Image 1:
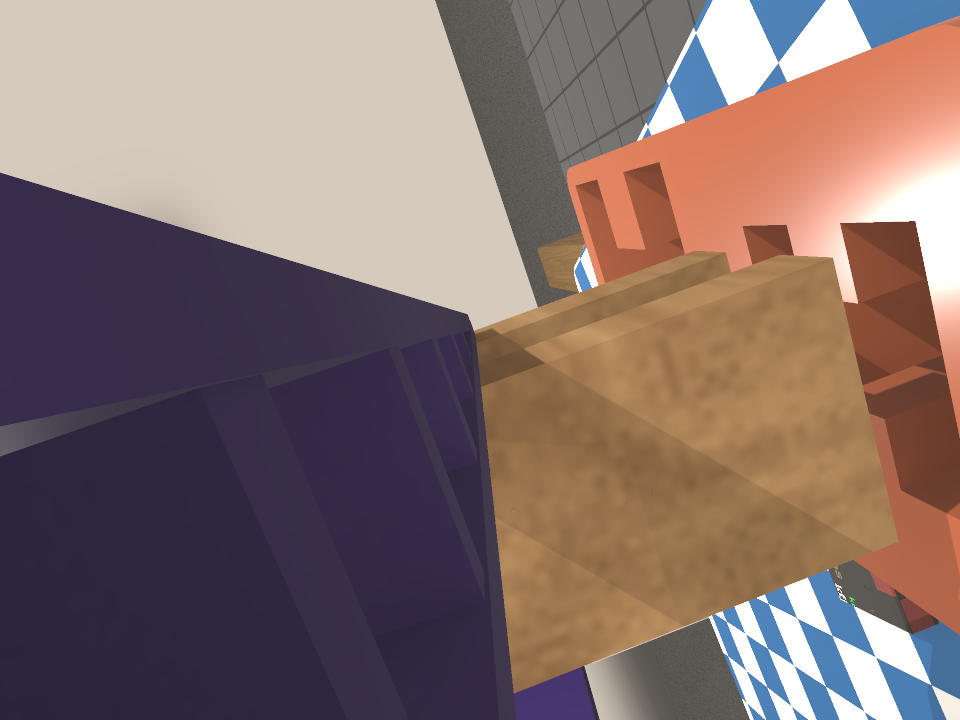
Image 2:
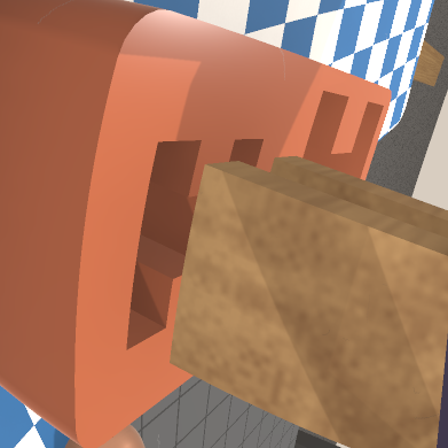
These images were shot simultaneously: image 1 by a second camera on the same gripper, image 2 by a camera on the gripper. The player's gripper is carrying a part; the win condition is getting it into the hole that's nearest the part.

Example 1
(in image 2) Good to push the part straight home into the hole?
Yes. It's lined up and straight, so guide it straight in.
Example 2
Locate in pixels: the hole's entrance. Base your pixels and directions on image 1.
(842, 354)
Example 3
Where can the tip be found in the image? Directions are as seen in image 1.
(781, 375)
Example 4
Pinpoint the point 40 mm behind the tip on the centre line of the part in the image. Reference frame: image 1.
(535, 468)
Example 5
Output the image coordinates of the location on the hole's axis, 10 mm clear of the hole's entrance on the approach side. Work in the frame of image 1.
(782, 377)
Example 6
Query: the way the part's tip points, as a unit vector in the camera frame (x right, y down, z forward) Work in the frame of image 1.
[0.94, -0.34, 0.05]
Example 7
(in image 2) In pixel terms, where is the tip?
(235, 248)
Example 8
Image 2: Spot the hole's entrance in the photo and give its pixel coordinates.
(197, 233)
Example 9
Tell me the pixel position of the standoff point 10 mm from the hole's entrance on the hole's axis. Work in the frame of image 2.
(235, 250)
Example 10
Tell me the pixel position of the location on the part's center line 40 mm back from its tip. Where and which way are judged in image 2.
(413, 320)
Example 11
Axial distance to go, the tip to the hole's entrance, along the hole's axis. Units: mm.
9.6 mm
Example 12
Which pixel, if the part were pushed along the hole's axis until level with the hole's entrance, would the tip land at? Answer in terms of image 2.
(199, 233)
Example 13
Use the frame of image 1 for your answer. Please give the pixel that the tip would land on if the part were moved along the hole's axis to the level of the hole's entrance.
(839, 353)
